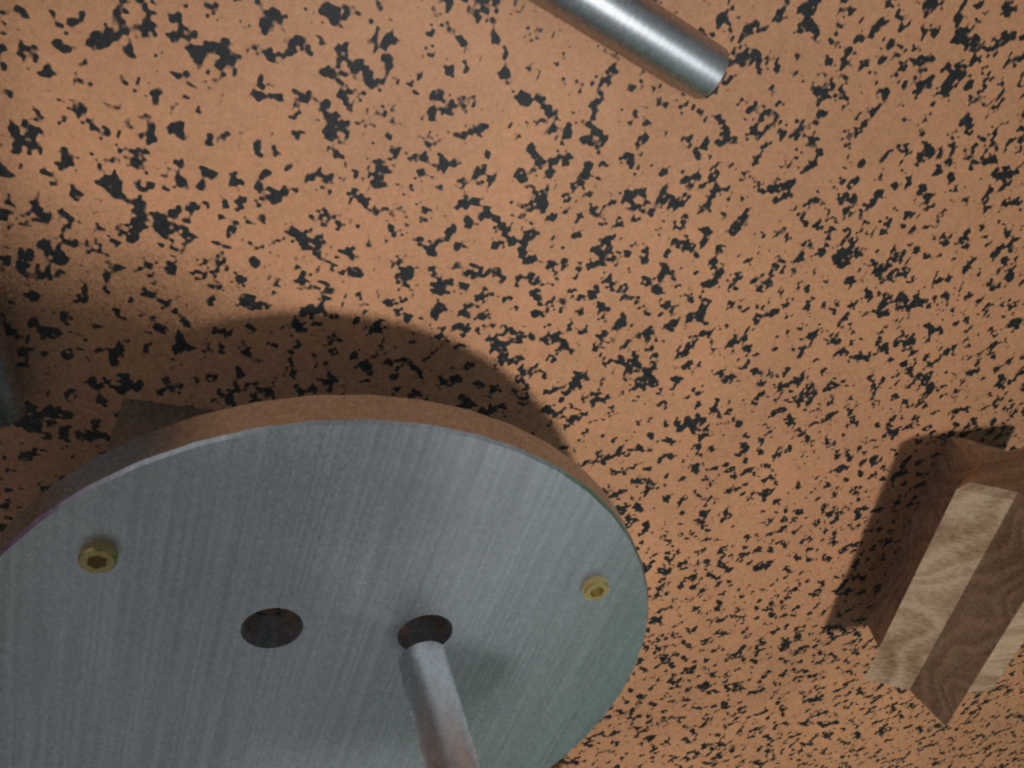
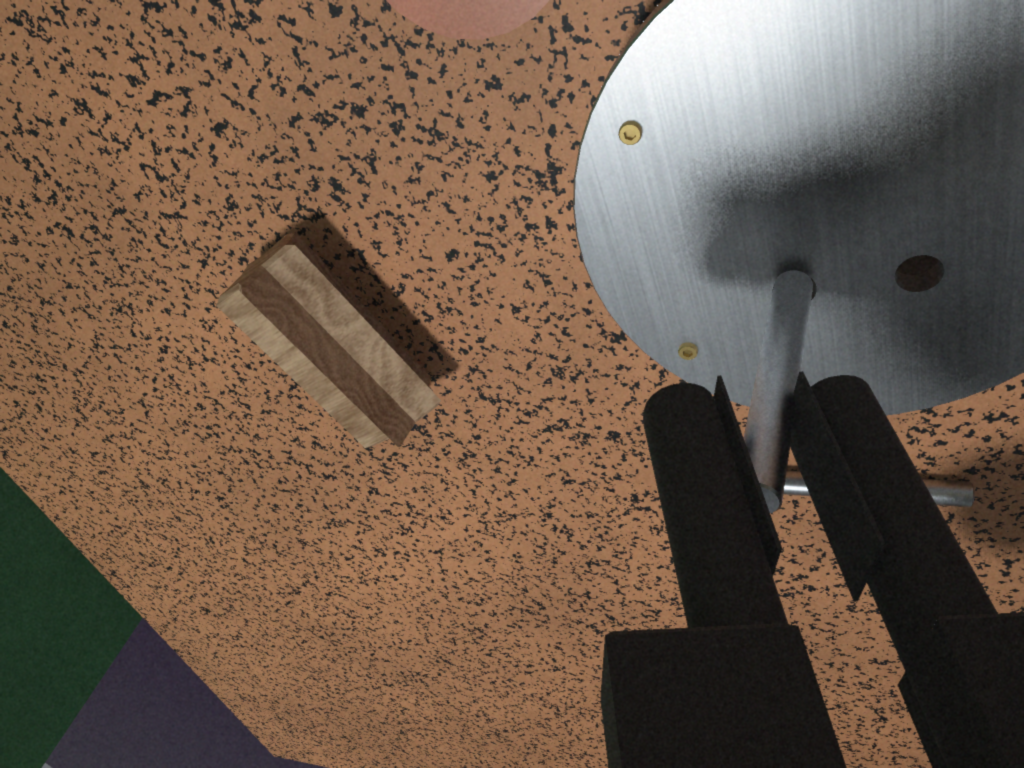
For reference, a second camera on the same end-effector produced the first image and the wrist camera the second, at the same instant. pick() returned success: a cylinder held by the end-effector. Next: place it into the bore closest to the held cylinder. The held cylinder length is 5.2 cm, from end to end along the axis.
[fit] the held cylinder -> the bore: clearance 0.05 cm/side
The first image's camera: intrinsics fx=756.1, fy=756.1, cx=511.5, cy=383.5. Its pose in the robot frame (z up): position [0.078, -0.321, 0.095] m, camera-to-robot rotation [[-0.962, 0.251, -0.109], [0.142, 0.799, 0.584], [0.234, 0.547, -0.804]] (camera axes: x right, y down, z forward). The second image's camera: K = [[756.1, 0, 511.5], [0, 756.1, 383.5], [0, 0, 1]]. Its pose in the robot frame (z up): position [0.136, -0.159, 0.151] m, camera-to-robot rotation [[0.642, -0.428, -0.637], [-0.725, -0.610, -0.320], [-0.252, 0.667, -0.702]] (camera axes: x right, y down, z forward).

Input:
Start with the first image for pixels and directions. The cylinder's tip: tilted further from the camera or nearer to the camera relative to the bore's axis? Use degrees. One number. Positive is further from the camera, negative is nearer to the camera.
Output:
-3
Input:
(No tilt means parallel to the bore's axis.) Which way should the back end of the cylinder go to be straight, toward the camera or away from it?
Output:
Toward the camera, by 3°.
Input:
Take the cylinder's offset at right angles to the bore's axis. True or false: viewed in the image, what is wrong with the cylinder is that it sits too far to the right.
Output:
False
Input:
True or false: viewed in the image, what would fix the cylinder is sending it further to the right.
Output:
True
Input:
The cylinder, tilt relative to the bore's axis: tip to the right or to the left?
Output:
Left
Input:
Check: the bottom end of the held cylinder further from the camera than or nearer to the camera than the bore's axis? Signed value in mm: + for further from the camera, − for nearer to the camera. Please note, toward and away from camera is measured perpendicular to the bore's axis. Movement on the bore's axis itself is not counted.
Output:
2.2
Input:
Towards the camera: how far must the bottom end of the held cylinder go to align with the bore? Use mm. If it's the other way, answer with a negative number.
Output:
2.2
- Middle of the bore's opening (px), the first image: (425, 633)
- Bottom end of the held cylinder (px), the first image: (421, 654)
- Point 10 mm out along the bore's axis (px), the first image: (436, 696)
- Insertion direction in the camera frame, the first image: [-0.23, -0.55, 0.80]
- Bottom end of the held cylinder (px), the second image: (793, 284)
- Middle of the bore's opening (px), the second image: (794, 290)
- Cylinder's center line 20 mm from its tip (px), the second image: (781, 352)
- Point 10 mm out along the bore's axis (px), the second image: (795, 322)
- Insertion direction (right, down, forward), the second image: [0.25, -0.67, 0.70]
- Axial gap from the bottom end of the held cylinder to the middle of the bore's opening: 1.6 mm
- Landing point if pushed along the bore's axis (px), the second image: (793, 279)
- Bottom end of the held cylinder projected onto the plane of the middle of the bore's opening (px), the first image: (419, 645)
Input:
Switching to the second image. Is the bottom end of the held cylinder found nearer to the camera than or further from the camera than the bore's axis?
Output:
Nearer
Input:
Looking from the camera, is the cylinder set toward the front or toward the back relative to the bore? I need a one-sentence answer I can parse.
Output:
It is set toward the front.
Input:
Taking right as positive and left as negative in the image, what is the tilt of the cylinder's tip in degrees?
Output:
6°
